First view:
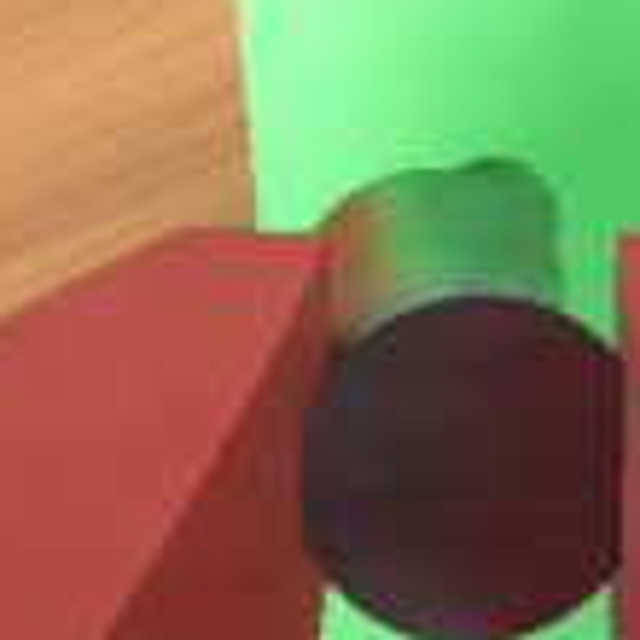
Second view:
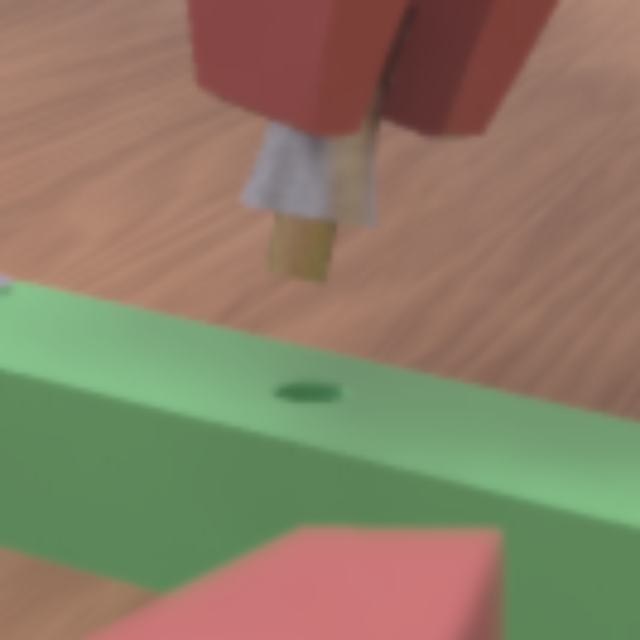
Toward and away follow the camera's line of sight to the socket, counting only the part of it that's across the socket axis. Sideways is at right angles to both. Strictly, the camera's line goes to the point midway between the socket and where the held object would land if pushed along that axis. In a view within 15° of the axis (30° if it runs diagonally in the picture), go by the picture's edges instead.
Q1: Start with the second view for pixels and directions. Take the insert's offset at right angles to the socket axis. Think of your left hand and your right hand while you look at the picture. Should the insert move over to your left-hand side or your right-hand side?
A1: It should move over to the right-hand side.
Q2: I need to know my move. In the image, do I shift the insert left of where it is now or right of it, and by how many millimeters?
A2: Right of it, 1.7 mm
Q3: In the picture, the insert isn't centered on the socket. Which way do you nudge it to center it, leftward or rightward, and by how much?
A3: Rightward, 1.7 mm
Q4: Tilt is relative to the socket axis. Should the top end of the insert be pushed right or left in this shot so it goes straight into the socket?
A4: Left.
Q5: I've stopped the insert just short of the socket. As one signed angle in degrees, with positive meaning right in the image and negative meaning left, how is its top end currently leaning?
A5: 9°
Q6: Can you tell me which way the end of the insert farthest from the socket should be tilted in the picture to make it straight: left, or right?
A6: Left
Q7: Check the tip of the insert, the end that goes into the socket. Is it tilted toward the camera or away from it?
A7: Toward the camera
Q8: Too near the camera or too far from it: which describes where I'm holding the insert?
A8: Too near the camera.
